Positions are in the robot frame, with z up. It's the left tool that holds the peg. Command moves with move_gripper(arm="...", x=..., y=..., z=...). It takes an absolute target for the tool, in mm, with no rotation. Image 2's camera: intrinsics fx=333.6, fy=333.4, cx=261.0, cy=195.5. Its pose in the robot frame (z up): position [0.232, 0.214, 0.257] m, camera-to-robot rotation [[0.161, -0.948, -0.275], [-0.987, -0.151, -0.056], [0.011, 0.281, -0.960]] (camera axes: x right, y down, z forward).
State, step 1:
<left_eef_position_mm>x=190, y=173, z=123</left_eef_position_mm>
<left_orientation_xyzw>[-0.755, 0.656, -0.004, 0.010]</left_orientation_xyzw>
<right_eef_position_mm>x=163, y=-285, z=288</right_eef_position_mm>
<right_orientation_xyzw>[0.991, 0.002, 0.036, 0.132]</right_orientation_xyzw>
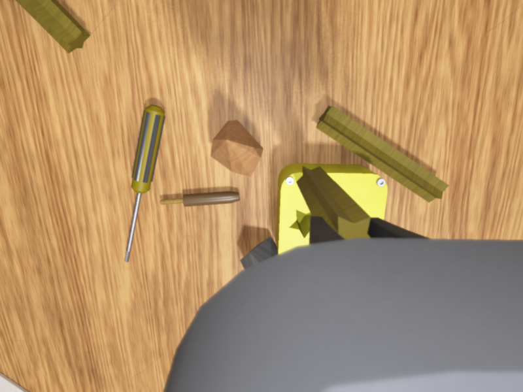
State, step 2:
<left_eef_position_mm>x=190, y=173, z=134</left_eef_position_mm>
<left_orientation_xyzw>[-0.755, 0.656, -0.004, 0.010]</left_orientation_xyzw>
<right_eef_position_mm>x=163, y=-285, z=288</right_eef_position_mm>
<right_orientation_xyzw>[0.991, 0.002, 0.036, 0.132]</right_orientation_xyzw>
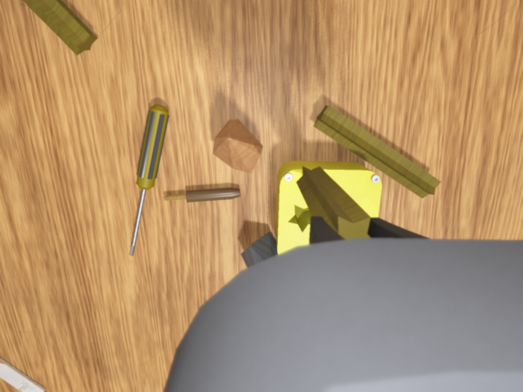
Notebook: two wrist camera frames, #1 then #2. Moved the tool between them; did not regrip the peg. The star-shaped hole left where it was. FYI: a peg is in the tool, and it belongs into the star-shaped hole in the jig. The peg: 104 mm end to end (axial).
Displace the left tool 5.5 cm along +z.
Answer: move_gripper(arm="left", x=190, y=173, z=189)
